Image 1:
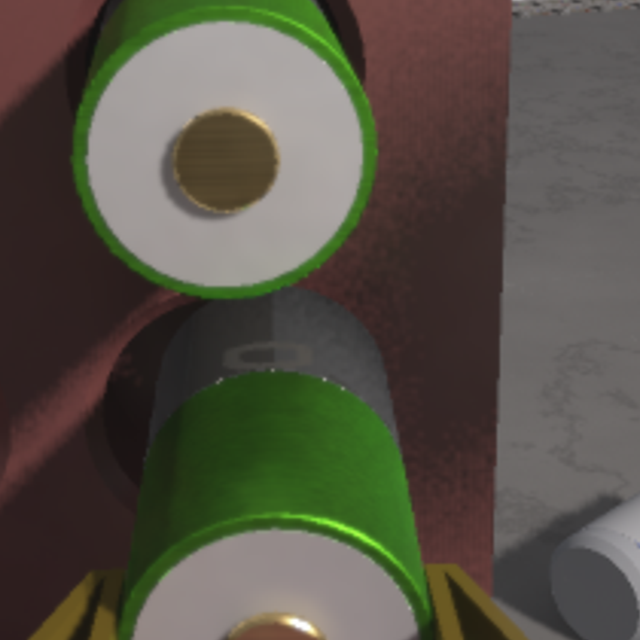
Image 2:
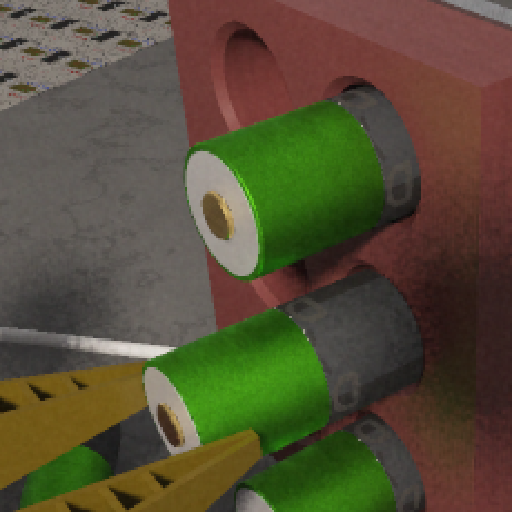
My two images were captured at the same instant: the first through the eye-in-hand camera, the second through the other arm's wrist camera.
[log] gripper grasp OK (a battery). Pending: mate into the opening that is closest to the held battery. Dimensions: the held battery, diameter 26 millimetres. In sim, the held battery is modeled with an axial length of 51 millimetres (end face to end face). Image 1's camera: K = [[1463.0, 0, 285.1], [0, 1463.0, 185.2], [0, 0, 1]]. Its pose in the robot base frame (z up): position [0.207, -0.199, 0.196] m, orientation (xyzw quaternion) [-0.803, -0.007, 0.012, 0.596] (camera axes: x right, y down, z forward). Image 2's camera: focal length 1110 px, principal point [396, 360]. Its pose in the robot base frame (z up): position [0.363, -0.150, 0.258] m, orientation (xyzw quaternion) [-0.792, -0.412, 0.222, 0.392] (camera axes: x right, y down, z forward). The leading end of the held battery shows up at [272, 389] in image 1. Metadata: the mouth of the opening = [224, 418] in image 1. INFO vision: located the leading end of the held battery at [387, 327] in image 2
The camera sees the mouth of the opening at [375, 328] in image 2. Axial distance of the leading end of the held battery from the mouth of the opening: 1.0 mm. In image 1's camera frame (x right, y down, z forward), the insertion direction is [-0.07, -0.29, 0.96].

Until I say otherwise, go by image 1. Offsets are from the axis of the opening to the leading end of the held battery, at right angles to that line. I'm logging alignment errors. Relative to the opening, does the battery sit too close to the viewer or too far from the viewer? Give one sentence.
It sits too close to the viewer.

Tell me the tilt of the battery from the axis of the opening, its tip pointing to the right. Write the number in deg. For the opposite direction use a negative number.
3

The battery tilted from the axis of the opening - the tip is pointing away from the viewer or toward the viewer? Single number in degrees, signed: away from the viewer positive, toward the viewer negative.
0

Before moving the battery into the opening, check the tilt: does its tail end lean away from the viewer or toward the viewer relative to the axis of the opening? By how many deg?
0 degrees

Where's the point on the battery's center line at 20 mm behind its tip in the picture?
[273, 476]

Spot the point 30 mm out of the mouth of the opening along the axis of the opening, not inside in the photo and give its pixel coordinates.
[234, 556]

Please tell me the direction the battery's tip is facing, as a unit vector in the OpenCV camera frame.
[-0.01, -0.30, 0.95]

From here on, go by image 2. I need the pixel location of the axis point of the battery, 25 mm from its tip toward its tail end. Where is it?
[285, 373]

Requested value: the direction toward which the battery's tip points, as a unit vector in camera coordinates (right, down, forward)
[0.80, -0.38, 0.46]

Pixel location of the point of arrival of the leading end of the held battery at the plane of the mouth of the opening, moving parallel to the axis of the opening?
[390, 325]

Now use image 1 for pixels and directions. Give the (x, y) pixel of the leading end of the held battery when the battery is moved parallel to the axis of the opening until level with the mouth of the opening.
[272, 386]

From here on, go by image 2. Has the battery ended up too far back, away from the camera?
No

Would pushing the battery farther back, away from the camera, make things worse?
No

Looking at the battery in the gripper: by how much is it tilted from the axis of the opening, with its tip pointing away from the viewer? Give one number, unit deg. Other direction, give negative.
-3

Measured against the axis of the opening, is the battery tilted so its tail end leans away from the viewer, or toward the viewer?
Away
